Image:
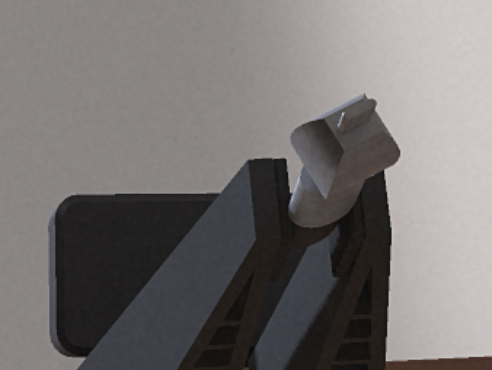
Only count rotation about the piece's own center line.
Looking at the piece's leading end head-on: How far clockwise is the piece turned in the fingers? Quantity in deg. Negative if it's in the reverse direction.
-25

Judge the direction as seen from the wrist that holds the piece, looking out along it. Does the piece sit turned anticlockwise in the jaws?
No
